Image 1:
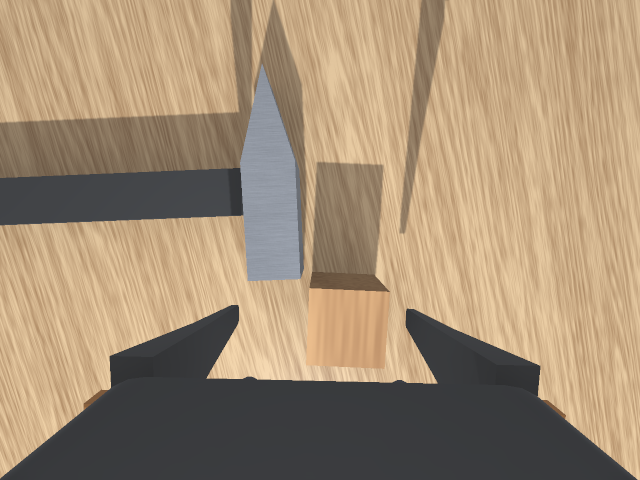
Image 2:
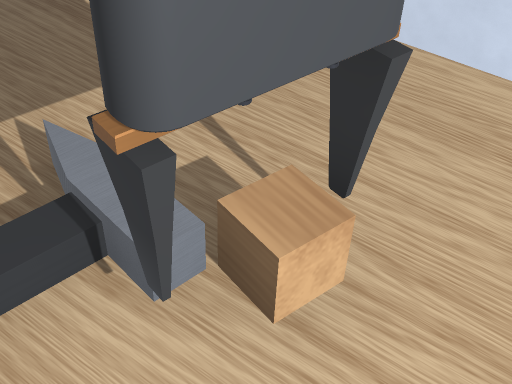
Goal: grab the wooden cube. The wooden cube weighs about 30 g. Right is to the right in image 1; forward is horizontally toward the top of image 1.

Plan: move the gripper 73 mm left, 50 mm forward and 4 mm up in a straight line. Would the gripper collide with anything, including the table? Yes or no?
Yes
